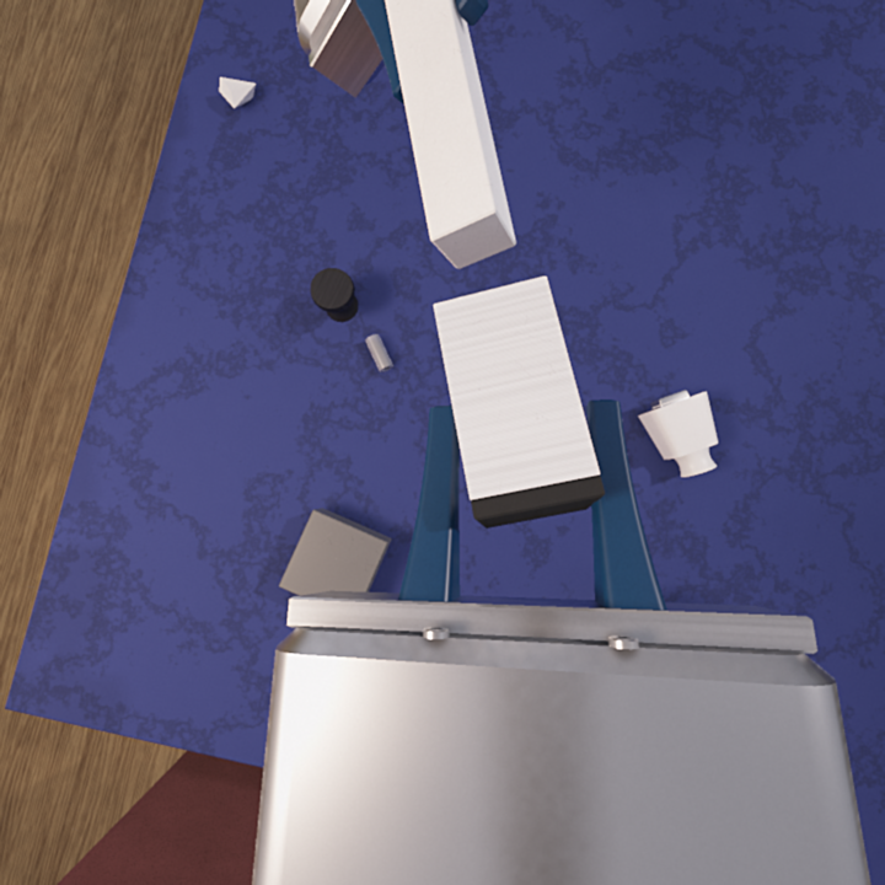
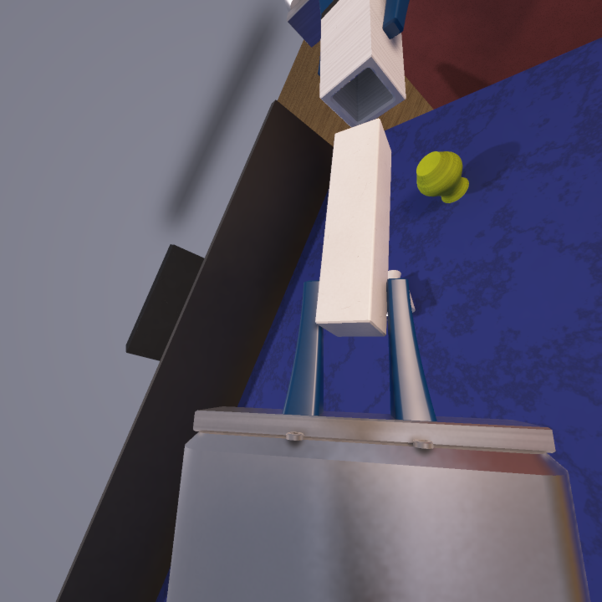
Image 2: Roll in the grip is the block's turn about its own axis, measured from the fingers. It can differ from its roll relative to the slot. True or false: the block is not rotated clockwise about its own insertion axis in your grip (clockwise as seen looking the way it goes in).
True
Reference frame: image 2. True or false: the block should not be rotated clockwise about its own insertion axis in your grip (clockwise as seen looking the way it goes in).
False
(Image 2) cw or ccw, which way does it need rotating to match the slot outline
ccw
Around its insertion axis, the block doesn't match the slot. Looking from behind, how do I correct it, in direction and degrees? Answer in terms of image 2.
Counter-clockwise by 16°
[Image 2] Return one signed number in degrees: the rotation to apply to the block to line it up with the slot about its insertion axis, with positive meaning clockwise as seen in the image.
-16
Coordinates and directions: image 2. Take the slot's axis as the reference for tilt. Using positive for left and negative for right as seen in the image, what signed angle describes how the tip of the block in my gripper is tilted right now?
-4°
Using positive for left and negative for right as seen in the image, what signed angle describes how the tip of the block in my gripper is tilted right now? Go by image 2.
-4°
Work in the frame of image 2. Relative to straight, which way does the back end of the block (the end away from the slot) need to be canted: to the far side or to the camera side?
Far side
